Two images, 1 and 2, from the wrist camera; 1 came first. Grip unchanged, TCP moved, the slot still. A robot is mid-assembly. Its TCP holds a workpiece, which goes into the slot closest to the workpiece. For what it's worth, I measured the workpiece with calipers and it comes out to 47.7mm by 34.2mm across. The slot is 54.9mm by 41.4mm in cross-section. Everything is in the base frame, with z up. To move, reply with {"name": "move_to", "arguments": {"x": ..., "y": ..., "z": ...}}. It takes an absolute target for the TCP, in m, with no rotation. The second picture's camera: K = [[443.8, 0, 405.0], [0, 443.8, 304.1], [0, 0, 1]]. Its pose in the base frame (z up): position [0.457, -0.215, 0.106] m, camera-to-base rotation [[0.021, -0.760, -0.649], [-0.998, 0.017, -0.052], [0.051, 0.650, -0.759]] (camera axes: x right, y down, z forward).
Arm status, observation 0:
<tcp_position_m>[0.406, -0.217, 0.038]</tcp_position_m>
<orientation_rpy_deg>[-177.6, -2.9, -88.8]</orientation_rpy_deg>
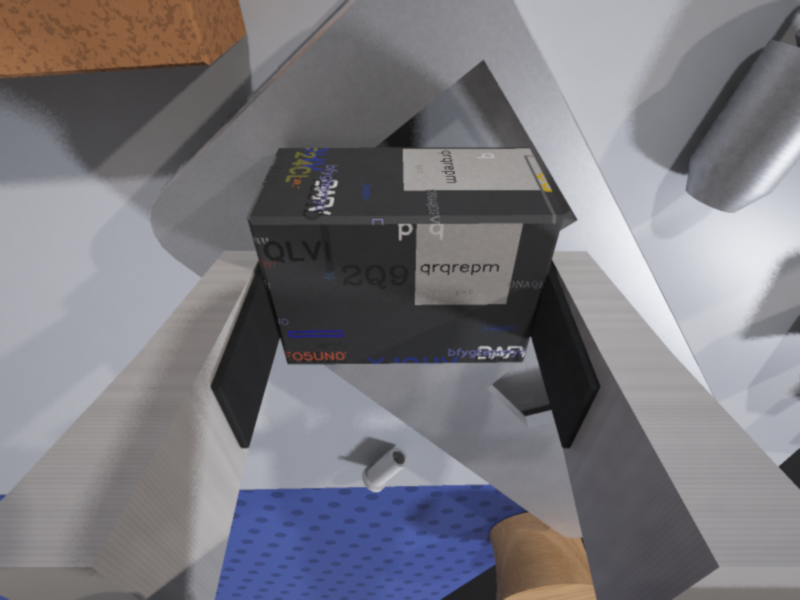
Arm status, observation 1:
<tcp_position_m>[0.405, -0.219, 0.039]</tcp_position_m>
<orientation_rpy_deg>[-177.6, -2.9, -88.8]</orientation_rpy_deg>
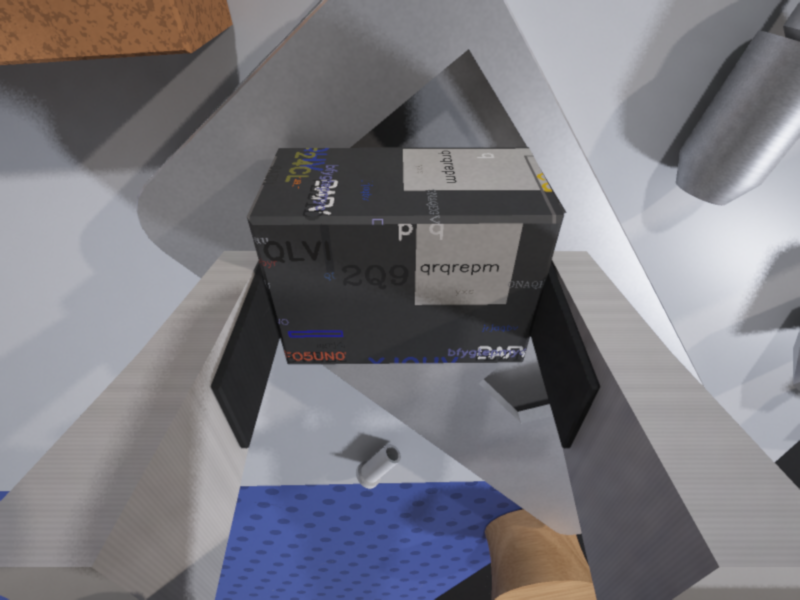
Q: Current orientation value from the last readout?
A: [-177.6, -2.9, -88.8]
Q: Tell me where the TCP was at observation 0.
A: [0.406, -0.217, 0.038]
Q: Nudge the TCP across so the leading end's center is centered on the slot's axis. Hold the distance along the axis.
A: {"name": "move_to", "arguments": {"x": 0.405, "y": -0.221, "z": 0.039}}
